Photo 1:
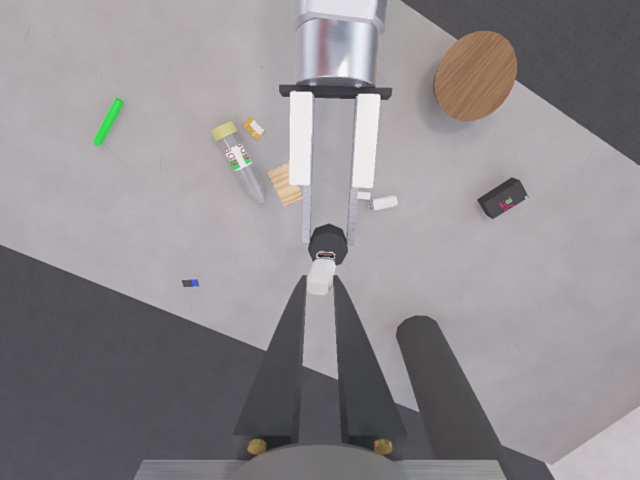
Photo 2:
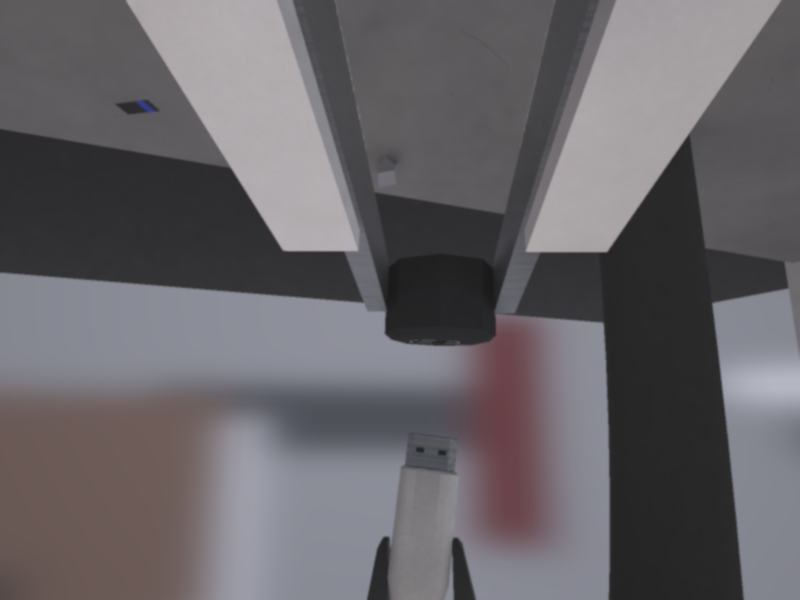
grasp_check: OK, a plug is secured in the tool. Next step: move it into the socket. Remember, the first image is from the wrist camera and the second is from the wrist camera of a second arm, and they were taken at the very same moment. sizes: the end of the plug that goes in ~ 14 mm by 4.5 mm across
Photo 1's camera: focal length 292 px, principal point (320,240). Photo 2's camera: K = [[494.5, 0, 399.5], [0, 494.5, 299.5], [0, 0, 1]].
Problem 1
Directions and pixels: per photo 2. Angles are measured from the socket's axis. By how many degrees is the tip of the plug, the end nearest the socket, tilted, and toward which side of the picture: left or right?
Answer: 5° to the right

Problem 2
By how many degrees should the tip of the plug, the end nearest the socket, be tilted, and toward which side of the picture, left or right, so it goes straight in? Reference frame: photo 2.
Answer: 5° to the left

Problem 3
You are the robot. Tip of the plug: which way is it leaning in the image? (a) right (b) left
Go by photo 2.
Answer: a

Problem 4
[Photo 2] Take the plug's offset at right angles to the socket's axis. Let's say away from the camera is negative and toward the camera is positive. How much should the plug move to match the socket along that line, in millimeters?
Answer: -10 mm

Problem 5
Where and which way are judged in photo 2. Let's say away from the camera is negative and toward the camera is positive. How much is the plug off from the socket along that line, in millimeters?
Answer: +10 mm

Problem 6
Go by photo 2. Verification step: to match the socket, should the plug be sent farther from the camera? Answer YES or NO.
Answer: YES

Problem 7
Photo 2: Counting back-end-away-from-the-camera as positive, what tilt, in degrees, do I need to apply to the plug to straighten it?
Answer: 5 degrees

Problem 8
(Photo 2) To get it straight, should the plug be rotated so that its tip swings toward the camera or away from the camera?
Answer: Toward the camera
